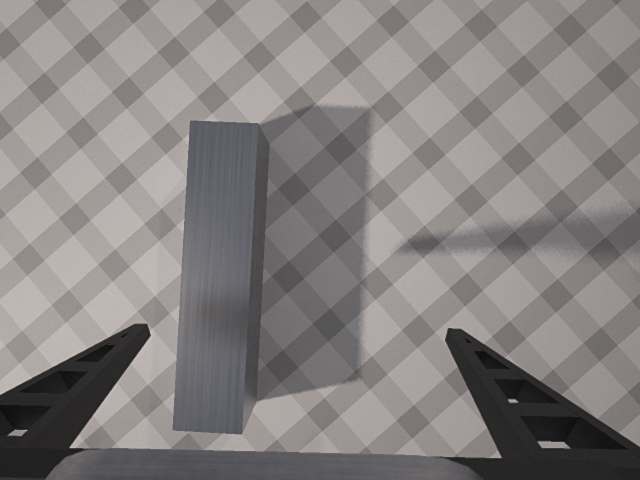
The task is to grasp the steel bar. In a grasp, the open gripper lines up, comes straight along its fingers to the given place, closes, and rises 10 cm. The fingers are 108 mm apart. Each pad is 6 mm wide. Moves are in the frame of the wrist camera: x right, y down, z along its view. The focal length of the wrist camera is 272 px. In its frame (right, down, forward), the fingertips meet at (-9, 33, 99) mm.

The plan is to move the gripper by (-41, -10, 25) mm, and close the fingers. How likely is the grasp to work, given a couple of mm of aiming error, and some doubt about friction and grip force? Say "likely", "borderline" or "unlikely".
borderline
